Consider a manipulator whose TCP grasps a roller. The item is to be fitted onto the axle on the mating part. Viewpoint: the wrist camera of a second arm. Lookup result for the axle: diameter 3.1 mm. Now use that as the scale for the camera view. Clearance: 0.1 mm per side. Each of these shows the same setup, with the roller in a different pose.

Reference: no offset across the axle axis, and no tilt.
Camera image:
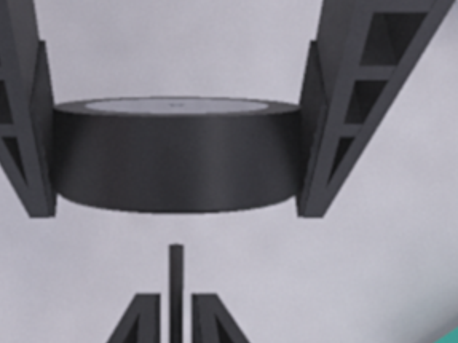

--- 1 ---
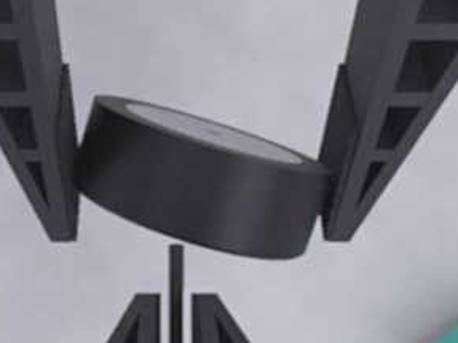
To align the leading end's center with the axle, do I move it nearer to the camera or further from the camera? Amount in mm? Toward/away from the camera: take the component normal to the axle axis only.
Further, 2.5 mm
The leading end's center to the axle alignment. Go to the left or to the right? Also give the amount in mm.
Left, 2.2 mm
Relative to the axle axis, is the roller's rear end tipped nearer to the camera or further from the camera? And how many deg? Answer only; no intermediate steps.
0 degrees
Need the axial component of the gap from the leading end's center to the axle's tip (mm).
6.9 mm

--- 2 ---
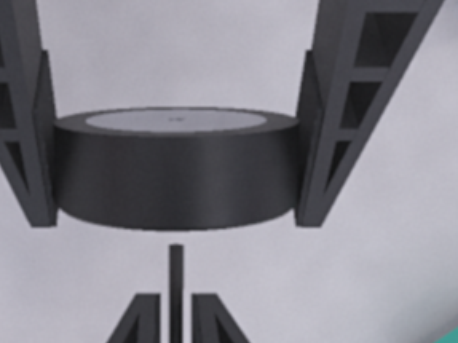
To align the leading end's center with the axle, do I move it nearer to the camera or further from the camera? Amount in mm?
Nearer, 1.9 mm
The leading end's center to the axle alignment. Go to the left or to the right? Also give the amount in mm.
0.0 mm
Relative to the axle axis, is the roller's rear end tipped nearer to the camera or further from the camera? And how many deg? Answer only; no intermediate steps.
Nearer, 1 degree
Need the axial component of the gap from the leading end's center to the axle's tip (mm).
8.3 mm

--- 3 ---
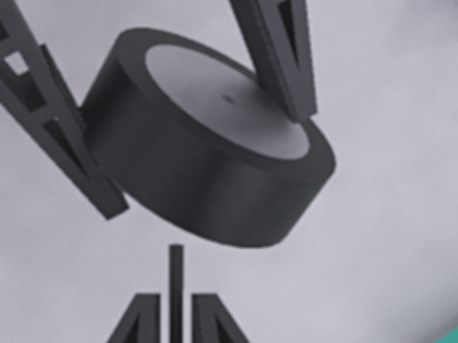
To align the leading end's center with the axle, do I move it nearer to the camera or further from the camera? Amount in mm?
Nearer, 0.5 mm
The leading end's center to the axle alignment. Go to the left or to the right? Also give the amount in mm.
Left, 1.8 mm
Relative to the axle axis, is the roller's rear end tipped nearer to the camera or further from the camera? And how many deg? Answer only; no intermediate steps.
Nearer, 20 degrees
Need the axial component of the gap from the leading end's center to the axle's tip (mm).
15.6 mm

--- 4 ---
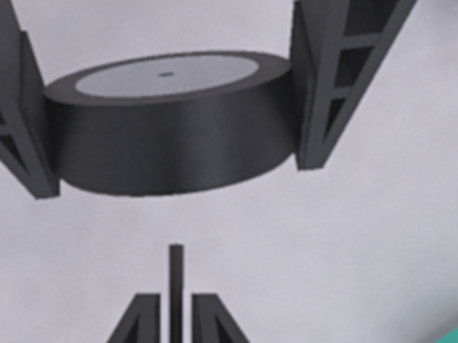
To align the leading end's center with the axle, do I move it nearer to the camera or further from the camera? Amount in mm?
Nearer, 2.9 mm
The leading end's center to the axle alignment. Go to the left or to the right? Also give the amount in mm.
Right, 0.2 mm
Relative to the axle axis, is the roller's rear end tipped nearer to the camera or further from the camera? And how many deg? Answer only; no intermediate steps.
Nearer, 9 degrees
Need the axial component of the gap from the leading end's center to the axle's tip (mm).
17.3 mm

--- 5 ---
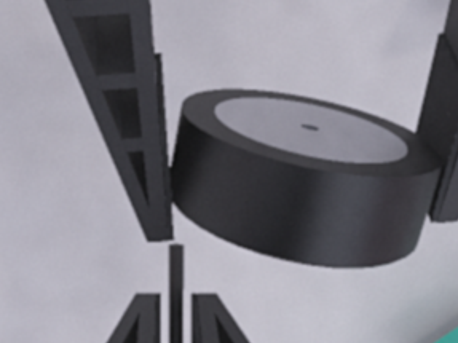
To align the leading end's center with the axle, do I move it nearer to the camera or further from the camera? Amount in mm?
Further, 5.2 mm
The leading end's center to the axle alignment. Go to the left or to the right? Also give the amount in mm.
Left, 21.9 mm
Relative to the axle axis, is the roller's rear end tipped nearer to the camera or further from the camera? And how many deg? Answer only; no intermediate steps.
Nearer, 10 degrees
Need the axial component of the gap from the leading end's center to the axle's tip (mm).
8.5 mm

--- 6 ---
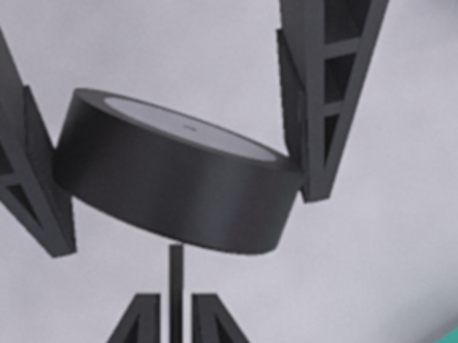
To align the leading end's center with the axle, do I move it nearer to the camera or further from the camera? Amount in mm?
Nearer, 0.8 mm
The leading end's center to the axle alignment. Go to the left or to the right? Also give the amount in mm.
Right, 2.7 mm
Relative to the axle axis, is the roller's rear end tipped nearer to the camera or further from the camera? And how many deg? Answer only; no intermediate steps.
Nearer, 1 degree
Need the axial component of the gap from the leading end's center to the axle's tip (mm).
7.6 mm

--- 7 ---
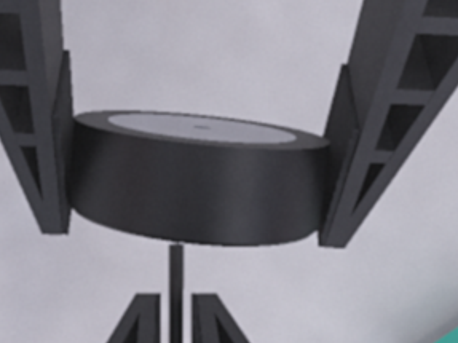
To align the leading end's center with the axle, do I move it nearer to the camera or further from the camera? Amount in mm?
Further, 5.4 mm
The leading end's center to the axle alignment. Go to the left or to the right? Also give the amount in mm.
Left, 3.2 mm
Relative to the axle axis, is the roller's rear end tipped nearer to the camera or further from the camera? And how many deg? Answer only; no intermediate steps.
Nearer, 1 degree
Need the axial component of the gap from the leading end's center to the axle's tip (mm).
7.6 mm
